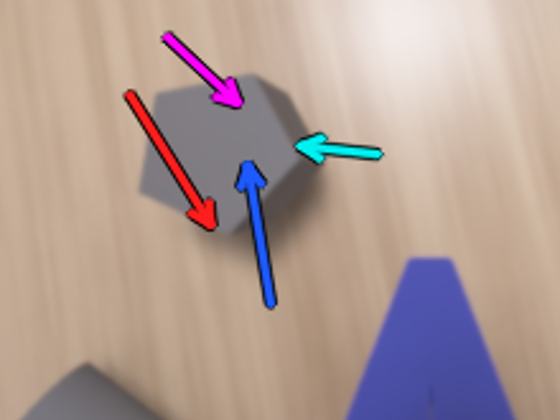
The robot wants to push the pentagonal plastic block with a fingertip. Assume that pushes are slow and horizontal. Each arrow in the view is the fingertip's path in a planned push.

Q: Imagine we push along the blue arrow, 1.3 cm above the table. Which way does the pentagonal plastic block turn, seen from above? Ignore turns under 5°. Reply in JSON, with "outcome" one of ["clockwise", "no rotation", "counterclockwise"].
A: {"outcome": "no rotation"}
